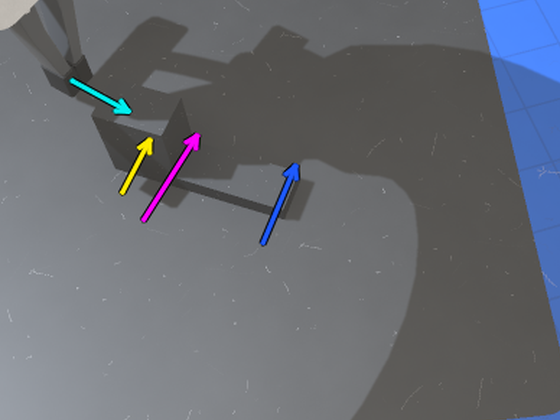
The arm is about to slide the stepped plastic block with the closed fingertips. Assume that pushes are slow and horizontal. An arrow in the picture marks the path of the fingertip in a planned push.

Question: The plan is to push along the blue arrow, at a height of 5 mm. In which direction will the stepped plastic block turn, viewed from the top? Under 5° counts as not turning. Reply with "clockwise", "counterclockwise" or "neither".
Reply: counterclockwise
